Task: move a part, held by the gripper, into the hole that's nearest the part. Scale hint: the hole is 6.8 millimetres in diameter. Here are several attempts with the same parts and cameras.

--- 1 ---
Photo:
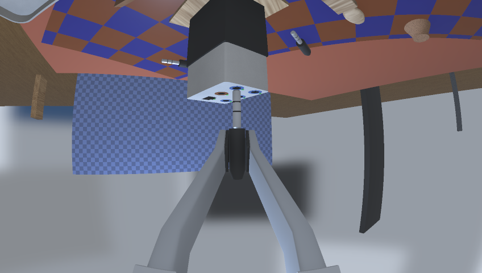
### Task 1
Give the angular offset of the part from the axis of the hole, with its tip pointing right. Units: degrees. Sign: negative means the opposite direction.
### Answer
0

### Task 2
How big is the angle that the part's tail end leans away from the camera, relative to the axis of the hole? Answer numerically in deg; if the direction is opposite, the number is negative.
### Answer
3

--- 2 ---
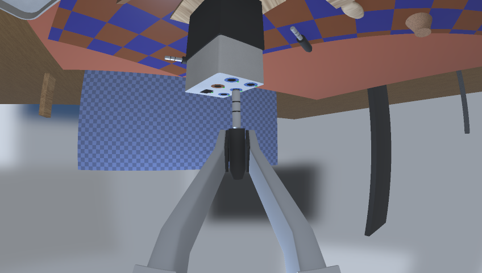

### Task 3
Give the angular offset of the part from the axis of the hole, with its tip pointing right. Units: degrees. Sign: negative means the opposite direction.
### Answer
-1

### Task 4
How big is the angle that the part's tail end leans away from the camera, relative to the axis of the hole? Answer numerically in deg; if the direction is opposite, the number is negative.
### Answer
3

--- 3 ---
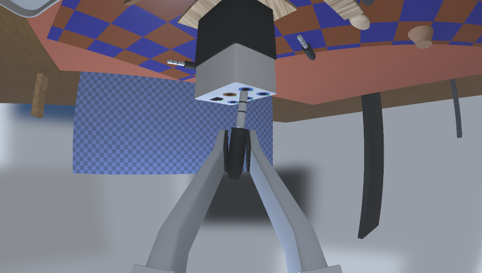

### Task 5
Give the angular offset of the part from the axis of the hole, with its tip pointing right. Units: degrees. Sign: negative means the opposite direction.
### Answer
7

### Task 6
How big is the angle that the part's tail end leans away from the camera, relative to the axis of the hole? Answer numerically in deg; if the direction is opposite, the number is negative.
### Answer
0

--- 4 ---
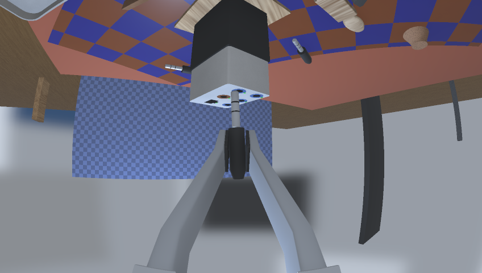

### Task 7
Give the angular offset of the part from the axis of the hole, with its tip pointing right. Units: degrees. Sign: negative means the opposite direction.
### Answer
-3

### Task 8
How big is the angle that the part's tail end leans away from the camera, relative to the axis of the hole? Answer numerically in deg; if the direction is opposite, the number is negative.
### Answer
0
